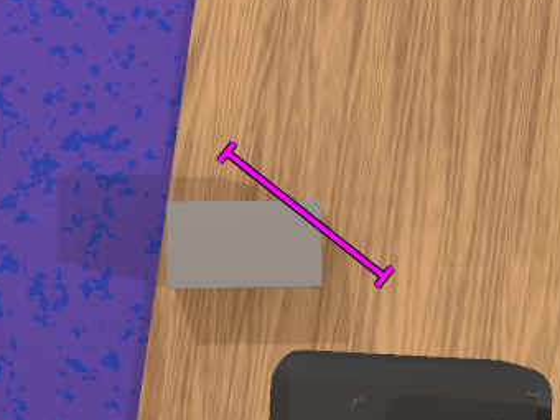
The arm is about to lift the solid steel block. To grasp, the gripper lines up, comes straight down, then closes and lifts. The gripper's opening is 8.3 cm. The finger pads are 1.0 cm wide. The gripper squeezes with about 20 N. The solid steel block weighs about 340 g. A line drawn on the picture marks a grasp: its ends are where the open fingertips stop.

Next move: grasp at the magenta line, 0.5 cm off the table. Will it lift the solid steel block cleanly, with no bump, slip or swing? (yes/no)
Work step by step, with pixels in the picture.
Open fingertips: [226, 152] and [384, 276]
Way in: clear.
The fingers overlap it by 1.5 cm from their tips.
They meet a corner or a slope.
That's too steep for friction to hold.
Answer: no
